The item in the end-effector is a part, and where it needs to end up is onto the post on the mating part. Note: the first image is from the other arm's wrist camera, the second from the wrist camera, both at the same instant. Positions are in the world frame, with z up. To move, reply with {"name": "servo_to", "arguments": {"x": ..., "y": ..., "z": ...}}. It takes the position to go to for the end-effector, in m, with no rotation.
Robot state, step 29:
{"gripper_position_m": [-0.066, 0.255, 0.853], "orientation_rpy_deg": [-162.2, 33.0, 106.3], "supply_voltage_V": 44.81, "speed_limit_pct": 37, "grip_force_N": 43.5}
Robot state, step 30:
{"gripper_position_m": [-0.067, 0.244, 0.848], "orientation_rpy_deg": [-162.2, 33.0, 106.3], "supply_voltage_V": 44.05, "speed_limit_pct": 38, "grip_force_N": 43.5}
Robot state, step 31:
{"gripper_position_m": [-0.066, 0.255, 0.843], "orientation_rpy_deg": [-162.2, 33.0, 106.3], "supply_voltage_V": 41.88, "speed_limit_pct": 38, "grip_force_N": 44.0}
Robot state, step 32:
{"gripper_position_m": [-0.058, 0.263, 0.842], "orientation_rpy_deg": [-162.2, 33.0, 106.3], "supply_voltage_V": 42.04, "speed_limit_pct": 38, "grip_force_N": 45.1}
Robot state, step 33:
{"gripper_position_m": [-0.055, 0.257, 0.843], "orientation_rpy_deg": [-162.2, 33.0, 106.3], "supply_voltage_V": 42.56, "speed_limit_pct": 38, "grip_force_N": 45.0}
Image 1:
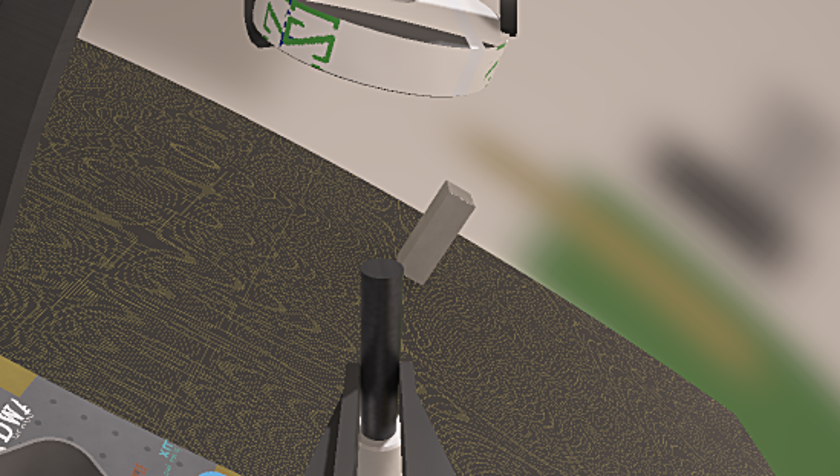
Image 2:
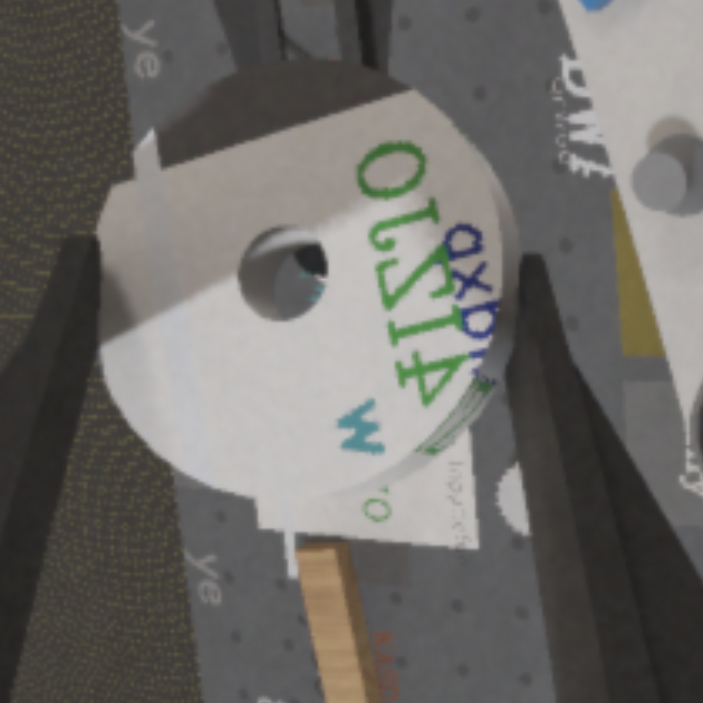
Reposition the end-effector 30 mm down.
{"name": "servo_to", "arguments": {"x": -0.055, "y": 0.257, "z": 0.813}}
